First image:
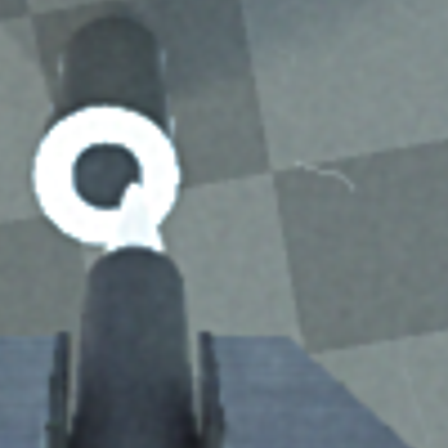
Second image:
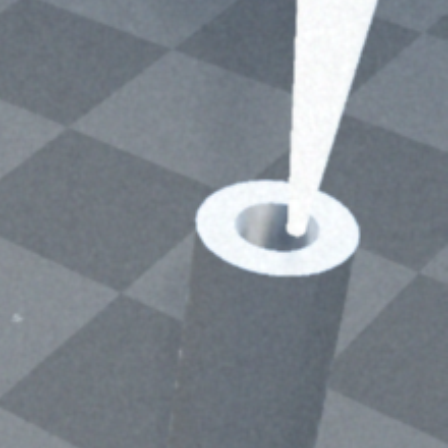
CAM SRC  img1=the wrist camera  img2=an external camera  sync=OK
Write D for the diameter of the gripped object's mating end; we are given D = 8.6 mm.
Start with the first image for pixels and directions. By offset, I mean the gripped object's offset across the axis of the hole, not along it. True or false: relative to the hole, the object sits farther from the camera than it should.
True
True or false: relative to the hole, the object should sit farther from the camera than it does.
False
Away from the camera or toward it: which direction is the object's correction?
Toward the camera.
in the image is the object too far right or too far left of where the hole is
too far right
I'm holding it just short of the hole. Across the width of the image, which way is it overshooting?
To the right.
